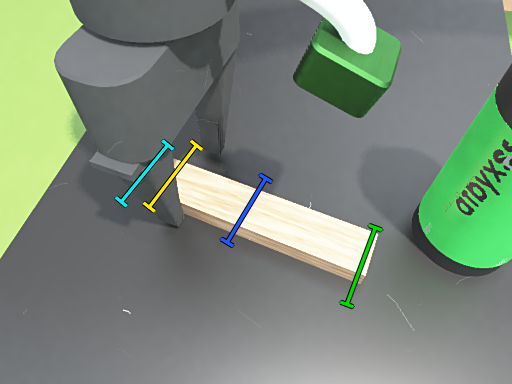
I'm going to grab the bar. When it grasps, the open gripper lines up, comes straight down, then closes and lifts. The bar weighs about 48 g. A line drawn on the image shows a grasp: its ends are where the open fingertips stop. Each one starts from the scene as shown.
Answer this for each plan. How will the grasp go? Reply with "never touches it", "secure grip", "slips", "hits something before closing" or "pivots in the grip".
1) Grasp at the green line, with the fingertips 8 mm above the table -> secure grip
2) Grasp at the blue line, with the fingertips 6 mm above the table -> secure grip
